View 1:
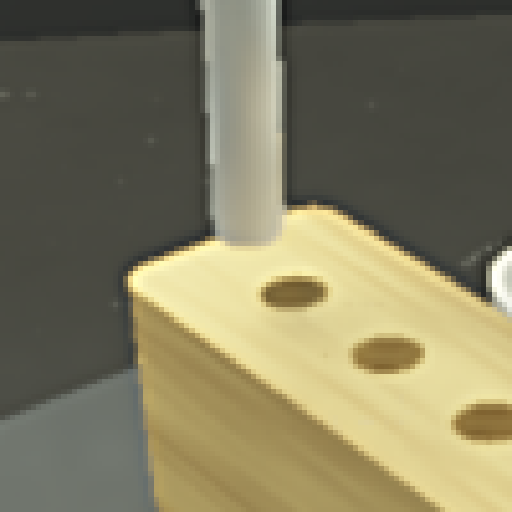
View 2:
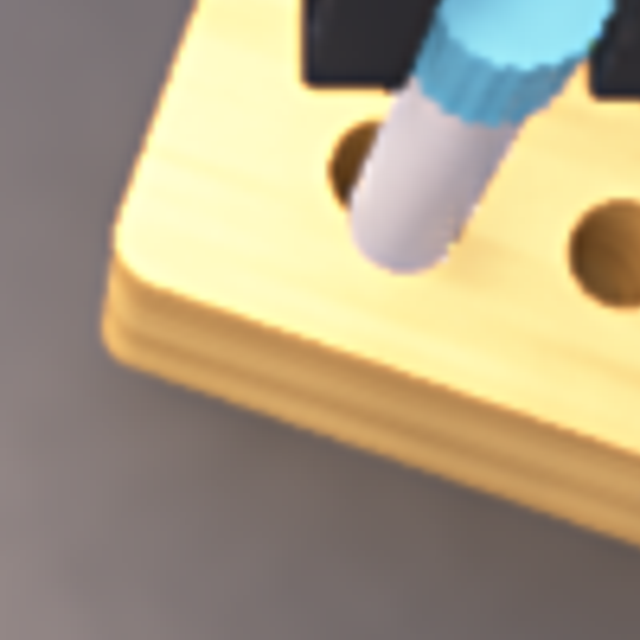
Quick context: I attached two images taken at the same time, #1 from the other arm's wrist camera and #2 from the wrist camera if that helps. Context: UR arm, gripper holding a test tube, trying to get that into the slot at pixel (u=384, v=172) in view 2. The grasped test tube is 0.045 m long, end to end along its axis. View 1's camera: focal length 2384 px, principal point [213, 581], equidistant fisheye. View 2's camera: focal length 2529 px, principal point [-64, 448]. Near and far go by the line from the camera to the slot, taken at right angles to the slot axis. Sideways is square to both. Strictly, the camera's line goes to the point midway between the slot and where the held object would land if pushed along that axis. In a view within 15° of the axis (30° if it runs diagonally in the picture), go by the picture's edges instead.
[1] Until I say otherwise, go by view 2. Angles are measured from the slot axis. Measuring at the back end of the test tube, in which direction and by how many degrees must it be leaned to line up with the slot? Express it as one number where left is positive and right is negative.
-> -2°

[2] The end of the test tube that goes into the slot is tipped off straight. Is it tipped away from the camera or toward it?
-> toward

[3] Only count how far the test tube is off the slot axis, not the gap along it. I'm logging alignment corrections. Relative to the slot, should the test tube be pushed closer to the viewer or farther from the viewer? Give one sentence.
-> It should be pushed farther from the viewer.

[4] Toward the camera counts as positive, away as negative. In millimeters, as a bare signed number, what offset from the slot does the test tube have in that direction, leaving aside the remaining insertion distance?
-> 6.4

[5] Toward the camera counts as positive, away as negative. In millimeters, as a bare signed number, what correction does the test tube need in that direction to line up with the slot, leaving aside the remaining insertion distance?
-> -6.4
